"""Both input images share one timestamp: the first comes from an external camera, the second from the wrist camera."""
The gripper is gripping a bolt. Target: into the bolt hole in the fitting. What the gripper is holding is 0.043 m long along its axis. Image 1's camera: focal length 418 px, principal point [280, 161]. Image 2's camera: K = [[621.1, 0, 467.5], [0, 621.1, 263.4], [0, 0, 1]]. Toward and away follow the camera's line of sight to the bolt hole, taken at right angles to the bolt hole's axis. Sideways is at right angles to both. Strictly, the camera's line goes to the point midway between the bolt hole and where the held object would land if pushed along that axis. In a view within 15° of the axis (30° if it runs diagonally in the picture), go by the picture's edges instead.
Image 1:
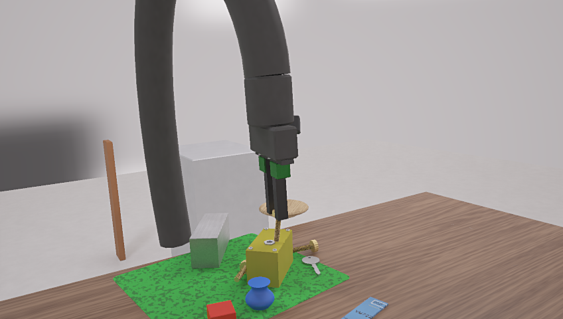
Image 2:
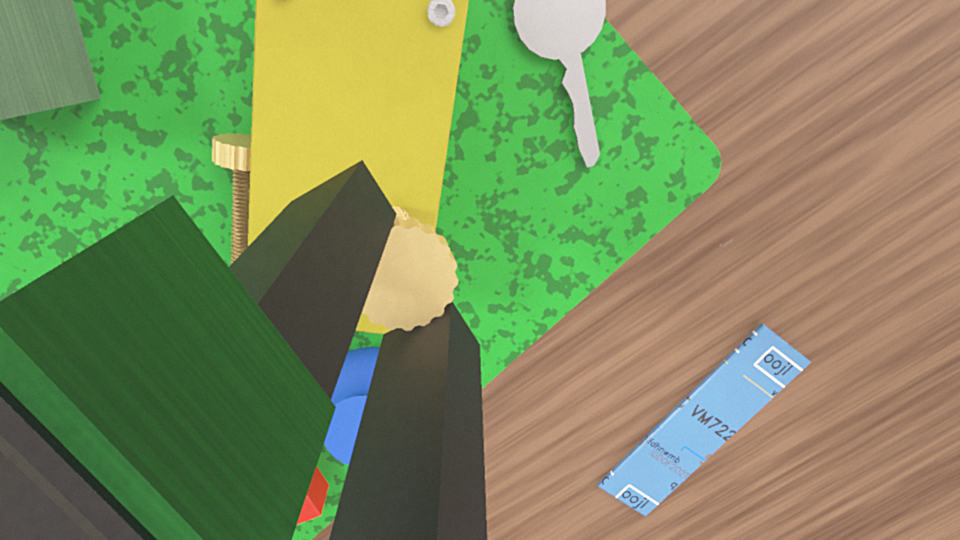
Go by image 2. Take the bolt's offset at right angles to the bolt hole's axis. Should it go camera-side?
No.
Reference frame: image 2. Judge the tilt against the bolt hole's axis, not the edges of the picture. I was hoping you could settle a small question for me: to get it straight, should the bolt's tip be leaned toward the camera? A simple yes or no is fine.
Yes
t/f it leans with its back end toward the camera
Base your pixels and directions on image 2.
true
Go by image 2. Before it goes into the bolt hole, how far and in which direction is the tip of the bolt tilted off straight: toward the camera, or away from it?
6.1° away from the camera
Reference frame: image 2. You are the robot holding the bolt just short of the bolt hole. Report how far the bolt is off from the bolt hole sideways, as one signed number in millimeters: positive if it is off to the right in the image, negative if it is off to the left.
+8.2 mm
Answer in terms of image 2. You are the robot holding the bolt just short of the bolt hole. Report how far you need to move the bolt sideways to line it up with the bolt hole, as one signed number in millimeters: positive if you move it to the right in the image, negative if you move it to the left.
-8.2 mm
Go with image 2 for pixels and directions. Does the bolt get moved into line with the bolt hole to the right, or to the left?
left
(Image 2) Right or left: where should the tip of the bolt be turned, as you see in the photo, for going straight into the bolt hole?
right
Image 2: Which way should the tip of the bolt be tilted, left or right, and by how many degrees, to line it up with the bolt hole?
Right, 5.2 degrees
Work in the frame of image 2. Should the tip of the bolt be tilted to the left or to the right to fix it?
The tip should be tilted to the right.
